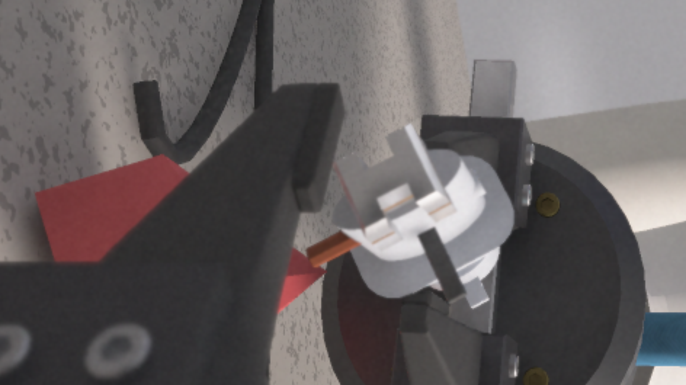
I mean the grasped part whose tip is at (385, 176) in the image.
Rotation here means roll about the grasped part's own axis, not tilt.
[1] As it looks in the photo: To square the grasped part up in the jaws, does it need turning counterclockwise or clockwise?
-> clockwise
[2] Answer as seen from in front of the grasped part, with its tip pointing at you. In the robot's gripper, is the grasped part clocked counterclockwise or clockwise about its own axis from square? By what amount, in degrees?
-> 30.9 deg counterclockwise
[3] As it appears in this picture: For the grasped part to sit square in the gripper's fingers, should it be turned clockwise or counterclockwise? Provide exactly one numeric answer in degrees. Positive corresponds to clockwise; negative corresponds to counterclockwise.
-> +30.9
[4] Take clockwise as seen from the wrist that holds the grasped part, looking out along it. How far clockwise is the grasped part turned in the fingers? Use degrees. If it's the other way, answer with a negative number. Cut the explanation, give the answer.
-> +30.9
